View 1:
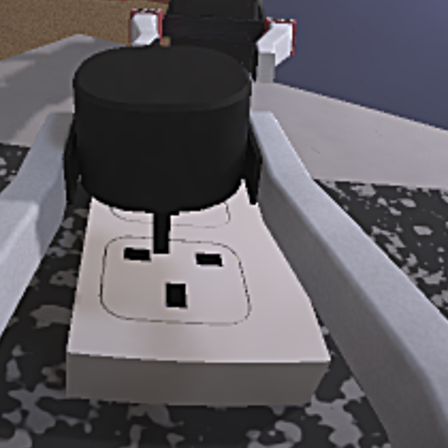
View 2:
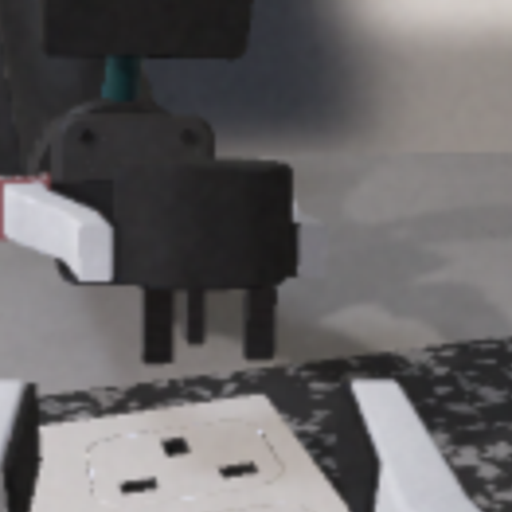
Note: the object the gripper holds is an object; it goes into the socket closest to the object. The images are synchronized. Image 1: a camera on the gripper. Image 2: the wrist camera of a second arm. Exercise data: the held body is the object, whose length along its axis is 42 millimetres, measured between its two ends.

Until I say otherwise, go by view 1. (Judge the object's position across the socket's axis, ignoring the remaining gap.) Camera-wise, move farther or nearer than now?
Farther
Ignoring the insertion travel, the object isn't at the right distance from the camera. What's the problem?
It's too close to the camera.
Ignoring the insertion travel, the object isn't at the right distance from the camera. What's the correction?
Move it farther from the camera.
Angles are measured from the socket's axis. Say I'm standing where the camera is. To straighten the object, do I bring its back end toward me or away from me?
Away
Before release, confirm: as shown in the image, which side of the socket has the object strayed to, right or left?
Left
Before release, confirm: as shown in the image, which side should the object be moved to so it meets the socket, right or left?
Right
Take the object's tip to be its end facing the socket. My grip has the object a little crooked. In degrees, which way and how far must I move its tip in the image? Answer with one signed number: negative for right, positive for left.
6°
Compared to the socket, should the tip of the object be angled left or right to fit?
Left.
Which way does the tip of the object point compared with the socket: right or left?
Right
